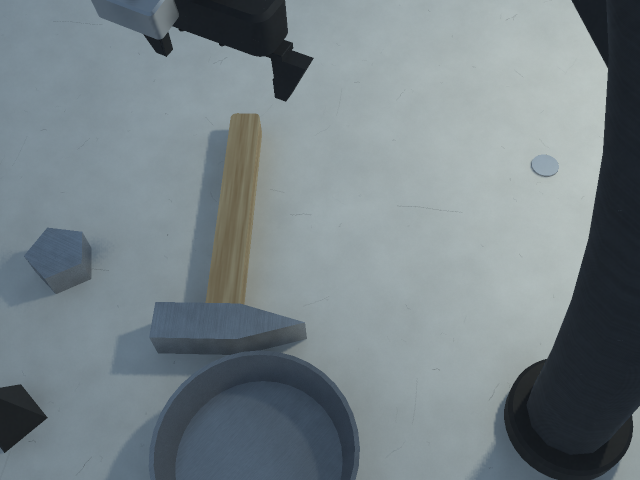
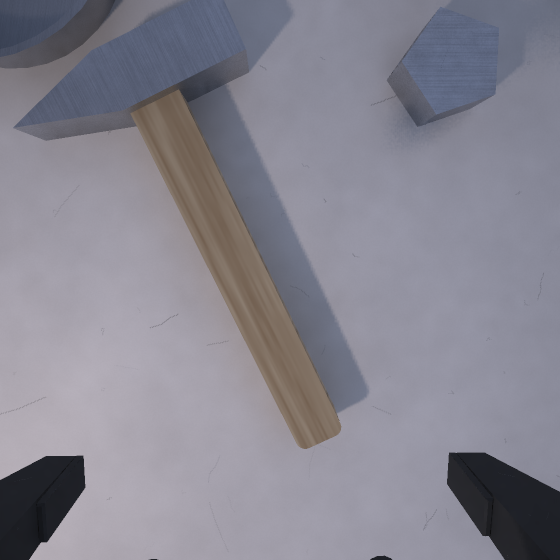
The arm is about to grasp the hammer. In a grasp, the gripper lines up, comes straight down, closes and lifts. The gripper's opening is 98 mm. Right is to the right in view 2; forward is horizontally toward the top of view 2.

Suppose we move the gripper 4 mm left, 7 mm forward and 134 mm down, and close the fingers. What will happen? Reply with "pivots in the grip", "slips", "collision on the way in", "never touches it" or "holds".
pivots in the grip
